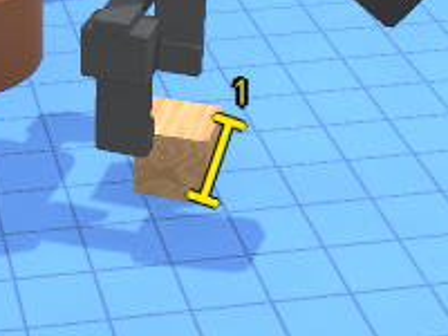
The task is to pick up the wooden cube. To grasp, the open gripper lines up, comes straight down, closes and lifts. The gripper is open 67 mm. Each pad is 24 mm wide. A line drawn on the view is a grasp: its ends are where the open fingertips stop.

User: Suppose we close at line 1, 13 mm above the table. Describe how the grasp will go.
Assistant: It's held firmly, and lifts cleanly.
